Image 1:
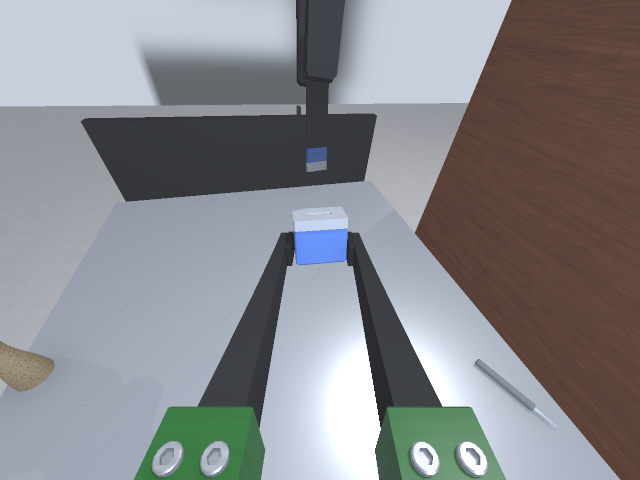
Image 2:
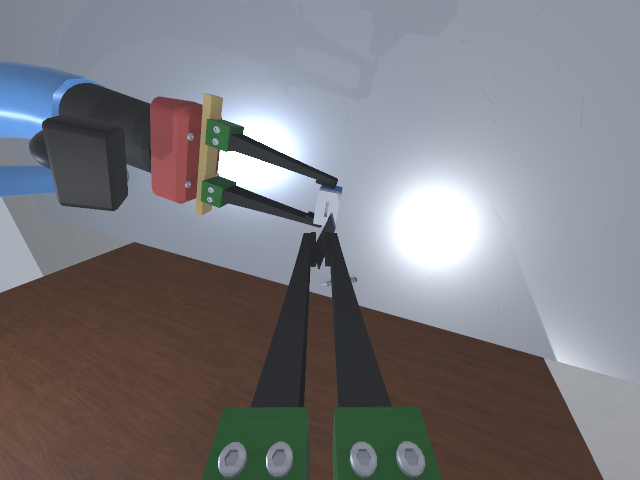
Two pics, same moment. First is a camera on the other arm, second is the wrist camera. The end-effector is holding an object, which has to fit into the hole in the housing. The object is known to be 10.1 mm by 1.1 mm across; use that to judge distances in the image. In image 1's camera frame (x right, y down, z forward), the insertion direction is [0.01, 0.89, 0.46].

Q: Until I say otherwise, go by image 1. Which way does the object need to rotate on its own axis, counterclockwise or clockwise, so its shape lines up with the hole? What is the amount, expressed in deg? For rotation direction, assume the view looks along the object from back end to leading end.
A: 24 deg clockwise
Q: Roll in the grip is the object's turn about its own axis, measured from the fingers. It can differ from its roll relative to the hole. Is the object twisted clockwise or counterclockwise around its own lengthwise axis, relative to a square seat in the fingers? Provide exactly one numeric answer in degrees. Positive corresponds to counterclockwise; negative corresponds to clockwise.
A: 15
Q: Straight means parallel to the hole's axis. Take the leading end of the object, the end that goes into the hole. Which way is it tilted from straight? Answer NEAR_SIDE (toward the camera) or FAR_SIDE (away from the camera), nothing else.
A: FAR_SIDE
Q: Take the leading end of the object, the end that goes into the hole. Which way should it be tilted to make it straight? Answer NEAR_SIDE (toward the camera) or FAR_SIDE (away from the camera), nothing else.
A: NEAR_SIDE
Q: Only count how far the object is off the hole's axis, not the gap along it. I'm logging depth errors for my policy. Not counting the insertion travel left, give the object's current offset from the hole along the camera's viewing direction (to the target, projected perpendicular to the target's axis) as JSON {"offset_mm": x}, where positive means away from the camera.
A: {"offset_mm": 6.0}
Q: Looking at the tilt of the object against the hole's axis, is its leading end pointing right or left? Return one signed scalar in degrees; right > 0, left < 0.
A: -2
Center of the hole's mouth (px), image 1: (319, 213)
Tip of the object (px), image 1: (316, 170)
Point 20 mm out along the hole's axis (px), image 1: (318, 170)
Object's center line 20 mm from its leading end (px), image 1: (317, 122)
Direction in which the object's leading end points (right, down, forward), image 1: [-0.02, 0.85, 0.52]
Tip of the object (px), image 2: (333, 220)
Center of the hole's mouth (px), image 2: (326, 209)
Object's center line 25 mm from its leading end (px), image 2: (326, 236)
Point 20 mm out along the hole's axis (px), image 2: (323, 219)
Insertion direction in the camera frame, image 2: [0.12, -0.42, 0.90]
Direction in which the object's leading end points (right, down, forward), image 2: [0.20, -0.42, 0.88]
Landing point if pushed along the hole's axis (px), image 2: (335, 210)
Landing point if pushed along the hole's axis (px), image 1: (317, 209)
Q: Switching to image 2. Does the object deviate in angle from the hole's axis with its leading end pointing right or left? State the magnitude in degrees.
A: 4 deg right
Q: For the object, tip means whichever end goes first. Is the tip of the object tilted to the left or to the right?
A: The tip is tilted to the right.
